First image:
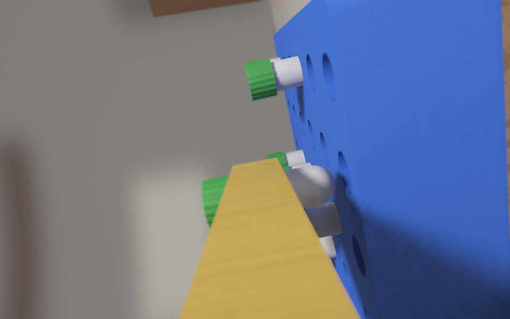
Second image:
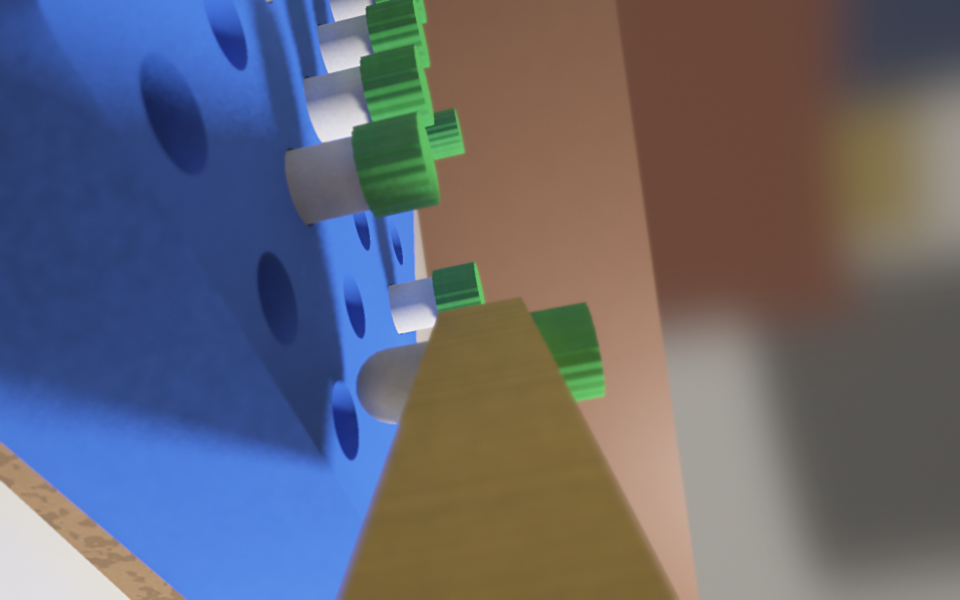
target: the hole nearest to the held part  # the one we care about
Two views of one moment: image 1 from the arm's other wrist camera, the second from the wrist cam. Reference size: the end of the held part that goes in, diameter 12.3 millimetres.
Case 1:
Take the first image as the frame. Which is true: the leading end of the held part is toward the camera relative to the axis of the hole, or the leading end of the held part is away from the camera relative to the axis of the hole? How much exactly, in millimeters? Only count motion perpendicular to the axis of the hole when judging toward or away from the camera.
Away, 3.7 mm
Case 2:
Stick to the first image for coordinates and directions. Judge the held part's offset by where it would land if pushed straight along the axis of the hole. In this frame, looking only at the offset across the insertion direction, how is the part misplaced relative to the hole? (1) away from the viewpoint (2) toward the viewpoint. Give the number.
1
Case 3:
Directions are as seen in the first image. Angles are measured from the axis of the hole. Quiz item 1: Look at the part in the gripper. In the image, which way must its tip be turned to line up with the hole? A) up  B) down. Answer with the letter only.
A
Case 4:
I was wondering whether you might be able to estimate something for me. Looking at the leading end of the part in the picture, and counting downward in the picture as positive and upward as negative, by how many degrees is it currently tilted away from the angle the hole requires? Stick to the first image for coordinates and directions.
+2.0°
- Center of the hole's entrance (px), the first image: (344, 172)
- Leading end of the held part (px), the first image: (334, 181)
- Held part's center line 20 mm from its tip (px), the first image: (268, 193)
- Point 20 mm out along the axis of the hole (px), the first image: (276, 187)
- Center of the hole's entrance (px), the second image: (346, 420)
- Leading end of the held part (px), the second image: (357, 391)
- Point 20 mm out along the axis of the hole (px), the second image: (465, 396)
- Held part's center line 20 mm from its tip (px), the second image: (478, 369)
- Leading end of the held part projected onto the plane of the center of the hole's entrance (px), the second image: (340, 395)
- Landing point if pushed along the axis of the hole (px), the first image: (343, 179)
